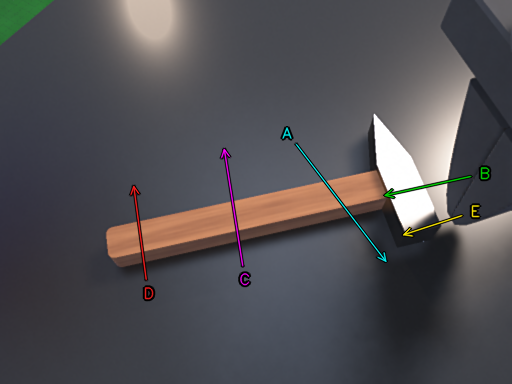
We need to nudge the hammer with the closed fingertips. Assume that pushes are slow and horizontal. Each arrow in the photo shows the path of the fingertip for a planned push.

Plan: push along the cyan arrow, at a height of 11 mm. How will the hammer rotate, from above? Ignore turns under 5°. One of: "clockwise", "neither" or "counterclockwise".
counterclockwise
